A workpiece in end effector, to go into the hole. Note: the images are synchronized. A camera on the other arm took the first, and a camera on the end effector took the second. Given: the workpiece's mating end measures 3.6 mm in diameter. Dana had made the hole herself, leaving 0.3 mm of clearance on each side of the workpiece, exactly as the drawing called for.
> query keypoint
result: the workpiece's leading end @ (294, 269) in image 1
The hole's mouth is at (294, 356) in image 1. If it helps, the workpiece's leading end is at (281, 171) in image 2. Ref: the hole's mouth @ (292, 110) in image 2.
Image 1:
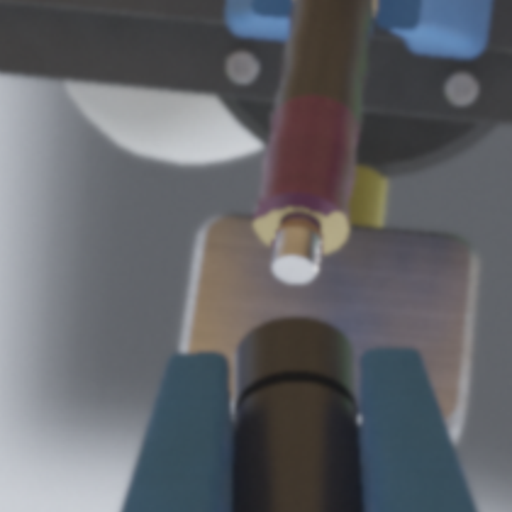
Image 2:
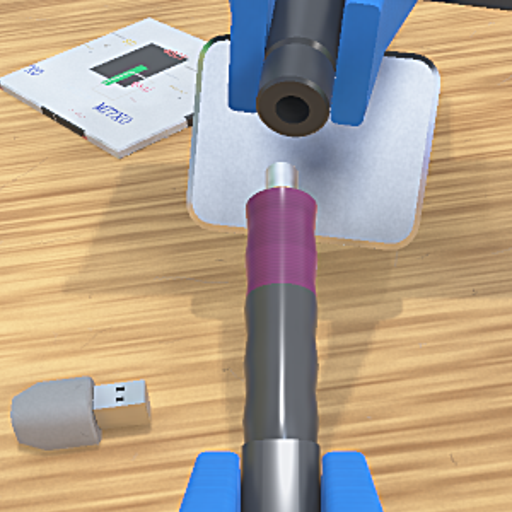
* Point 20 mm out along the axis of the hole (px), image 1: (291, 187)
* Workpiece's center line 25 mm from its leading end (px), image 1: (325, 58)
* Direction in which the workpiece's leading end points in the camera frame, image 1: [-0.12, 0.84, -0.53]
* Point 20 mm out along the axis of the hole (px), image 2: (270, 239)
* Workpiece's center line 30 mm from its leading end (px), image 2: (280, 421)
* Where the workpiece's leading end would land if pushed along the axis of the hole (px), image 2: (294, 95)
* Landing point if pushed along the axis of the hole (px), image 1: (296, 376)
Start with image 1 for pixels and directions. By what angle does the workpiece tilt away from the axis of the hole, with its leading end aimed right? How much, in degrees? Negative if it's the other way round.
-8
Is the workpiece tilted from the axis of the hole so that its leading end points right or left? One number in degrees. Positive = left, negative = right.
+8
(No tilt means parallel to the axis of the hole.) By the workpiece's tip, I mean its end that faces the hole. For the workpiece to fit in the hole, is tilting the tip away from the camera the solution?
No
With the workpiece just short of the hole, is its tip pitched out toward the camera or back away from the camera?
Back away from the camera
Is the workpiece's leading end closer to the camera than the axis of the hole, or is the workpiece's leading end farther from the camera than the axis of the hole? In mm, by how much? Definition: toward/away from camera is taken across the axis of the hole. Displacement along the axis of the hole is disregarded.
Farther, 2 mm
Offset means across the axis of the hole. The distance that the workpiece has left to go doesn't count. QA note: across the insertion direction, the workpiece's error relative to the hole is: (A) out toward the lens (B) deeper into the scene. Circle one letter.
B
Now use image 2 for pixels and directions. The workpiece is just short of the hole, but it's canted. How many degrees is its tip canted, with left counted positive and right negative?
+8°
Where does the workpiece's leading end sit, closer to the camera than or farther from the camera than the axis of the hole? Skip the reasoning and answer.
Closer
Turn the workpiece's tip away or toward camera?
away
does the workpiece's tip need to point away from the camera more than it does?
yes
